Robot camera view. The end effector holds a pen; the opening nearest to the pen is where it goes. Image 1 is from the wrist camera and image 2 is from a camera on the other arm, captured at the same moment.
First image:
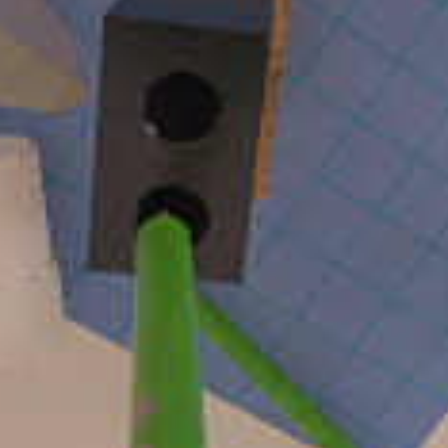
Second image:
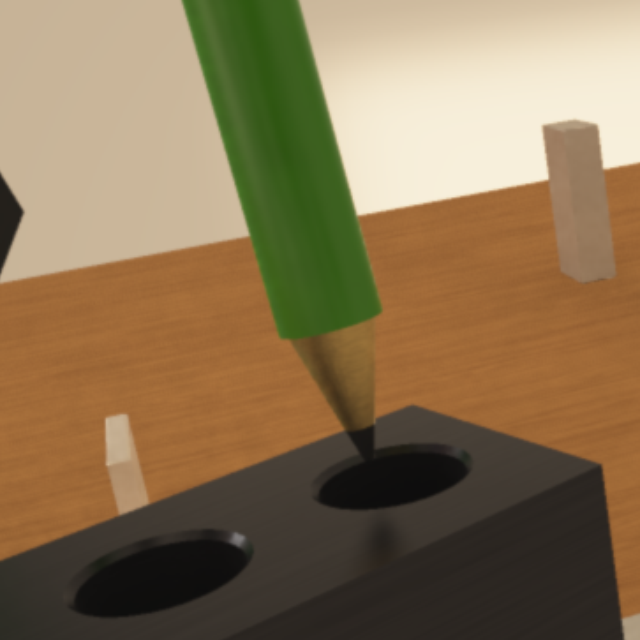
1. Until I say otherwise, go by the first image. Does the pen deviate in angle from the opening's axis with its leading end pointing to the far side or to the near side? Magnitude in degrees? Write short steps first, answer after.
Leading end at [162, 212]
50 mm back along its center line: [165, 331]
If it were straight, that would be at [124, 336]
The difference has a component of 13.1 px to the near side
At about 5.47 px/mm, that's 13.1 / 5.47 = 2.4 mm
Its tail end leans asin(2.4 / 50) = 3° that way, so its leading end points to the far side
Answer: far side, 3°

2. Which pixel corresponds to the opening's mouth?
[171, 220]

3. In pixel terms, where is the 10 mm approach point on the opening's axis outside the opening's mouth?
[166, 240]

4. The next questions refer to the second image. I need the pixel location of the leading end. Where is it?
[369, 458]

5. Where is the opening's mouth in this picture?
[391, 474]

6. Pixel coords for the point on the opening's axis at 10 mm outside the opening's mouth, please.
[375, 382]

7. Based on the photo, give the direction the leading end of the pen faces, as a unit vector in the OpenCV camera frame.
[0.23, 0.95, 0.22]

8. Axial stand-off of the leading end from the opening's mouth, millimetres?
3.3 mm

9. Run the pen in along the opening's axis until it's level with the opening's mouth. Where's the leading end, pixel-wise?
[374, 489]

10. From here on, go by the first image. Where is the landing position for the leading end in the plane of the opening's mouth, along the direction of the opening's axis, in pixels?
[164, 206]
